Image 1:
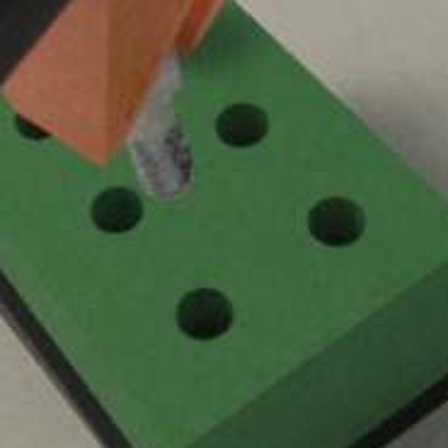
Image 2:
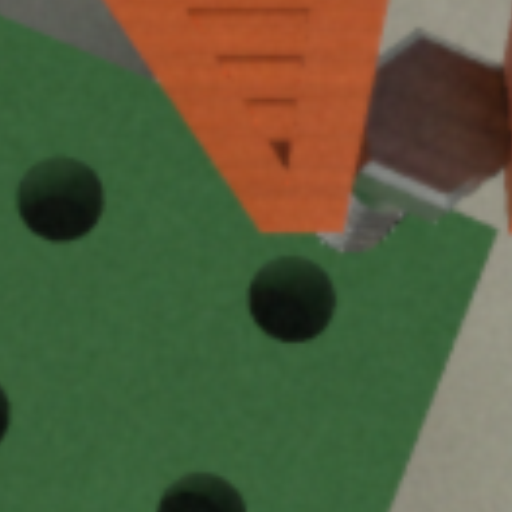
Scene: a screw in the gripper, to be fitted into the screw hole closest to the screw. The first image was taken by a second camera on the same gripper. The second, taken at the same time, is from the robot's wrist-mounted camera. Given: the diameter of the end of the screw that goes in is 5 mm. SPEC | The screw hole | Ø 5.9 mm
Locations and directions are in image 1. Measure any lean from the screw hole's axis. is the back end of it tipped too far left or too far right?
left
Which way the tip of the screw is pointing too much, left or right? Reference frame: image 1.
It points too much to the right.
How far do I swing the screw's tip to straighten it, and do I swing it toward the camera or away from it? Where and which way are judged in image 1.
2°, toward the camera
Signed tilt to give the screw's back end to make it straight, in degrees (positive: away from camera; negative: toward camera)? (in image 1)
+2°
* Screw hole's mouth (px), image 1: (204, 313)
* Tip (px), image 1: (167, 174)
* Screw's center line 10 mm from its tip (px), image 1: (146, 116)
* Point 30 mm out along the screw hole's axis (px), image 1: (162, 154)
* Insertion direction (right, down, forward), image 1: [0.25, 0.60, 0.75]
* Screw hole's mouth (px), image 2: (291, 299)
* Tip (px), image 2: (348, 210)
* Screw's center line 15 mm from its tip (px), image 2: (409, 143)
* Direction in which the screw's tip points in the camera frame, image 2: [-0.12, 0.27, 0.96]
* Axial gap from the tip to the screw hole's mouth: 2.7 cm
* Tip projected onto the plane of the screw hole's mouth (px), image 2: (292, 299)
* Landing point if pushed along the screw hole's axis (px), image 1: (204, 313)
